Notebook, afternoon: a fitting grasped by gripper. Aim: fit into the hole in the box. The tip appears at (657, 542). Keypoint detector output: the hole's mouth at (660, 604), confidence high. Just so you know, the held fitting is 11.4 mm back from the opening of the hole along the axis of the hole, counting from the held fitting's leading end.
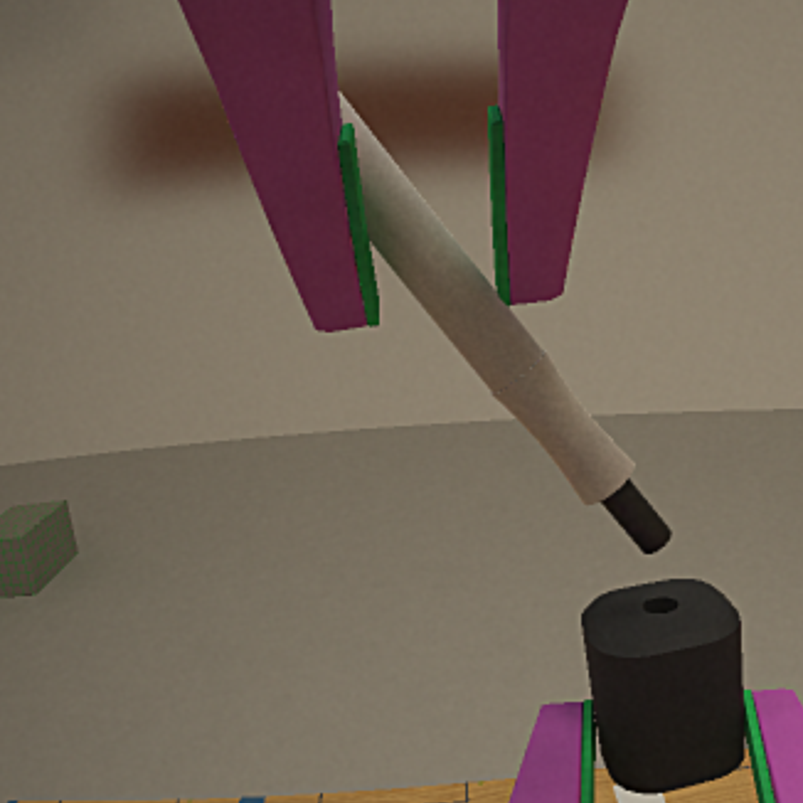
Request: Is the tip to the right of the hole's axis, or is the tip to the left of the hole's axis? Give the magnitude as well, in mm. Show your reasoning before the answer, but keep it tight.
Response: Tip at (657, 542), hole at (660, 604)
Gap along the axis ≈ 11.4 mm
Pushed straight in, it lands at (663, 611)
Its miss has a component of 2.8 px right
Scale that way ≈ 6.53 px/mm
Offset = 2.8 / 6.53 = 0.4 mm
Answer: Right, 0.4 mm
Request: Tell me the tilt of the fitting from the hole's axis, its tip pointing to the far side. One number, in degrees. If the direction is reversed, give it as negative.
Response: 6
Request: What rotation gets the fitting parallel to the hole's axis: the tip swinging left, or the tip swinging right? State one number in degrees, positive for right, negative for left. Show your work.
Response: Tip at (657, 542)
50 mm back along its center line: (434, 268)
If it were straight, that would be at (633, 189)
The difference has a component of 201.4 px left
At about 7.69 px/mm, that's 201.4 / 7.69 = 26.2 mm
Its rear end leans asin(26.2 / 50) = 32° that way, so its tip points right
Answer: -32
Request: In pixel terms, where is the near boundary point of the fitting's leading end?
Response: (659, 550)
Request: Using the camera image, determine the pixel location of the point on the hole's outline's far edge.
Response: (659, 596)
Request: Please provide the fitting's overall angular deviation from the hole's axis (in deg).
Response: 32 degrees
